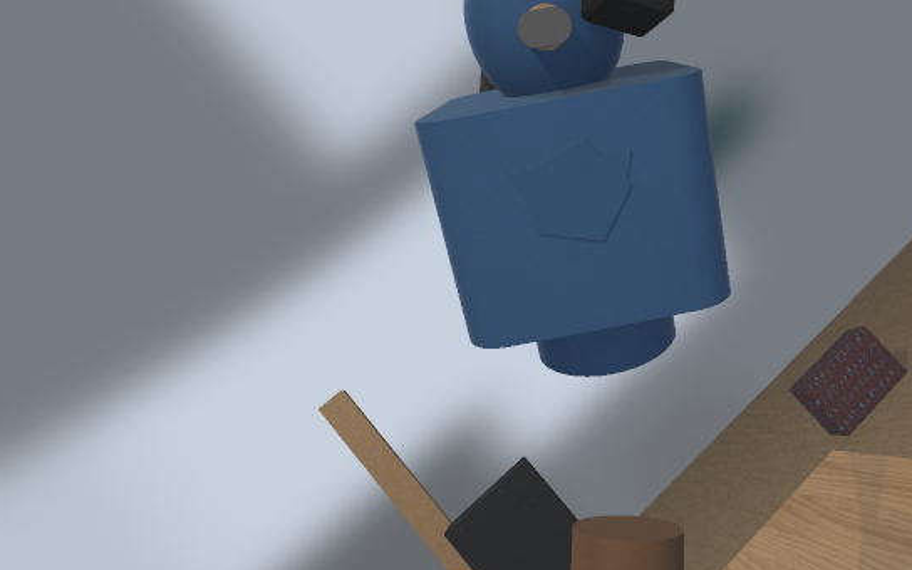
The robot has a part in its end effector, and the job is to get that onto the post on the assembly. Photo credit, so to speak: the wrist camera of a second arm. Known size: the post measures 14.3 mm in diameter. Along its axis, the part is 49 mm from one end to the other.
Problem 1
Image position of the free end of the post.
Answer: (628, 527)

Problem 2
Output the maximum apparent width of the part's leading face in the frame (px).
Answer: 138

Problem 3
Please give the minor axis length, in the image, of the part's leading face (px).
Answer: 61

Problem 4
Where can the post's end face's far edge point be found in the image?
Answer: (627, 515)

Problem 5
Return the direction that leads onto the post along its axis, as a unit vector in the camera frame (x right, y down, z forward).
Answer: [-0.04, 0.98, -0.20]

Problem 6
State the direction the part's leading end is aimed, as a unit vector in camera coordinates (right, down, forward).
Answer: [0.17, 0.94, 0.29]

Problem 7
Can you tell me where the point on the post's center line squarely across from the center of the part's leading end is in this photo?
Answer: (633, 343)

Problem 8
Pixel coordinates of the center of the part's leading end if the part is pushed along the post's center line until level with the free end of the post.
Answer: (601, 529)

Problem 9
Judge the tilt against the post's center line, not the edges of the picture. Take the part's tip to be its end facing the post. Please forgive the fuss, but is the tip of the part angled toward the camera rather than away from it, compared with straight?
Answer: No

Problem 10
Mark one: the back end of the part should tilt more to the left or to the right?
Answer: right

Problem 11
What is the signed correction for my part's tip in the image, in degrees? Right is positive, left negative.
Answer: -11°

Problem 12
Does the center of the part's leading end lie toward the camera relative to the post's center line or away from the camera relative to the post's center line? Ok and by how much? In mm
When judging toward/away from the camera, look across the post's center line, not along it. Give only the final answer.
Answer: 2 mm toward

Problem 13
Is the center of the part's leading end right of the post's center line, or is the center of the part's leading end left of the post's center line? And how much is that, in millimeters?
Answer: 3 mm left

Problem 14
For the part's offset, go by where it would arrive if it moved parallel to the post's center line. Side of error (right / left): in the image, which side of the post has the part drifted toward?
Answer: Left
